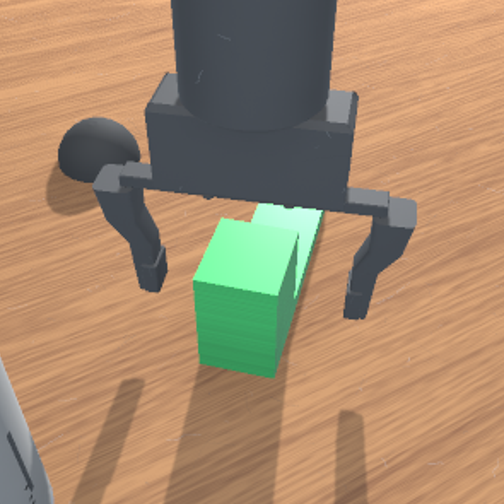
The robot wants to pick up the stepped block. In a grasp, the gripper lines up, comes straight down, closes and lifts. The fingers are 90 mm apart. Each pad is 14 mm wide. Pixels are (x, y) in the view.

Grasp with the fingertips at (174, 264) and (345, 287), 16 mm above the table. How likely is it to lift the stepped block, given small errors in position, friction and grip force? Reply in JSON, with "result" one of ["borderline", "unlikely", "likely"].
{"result": "borderline"}
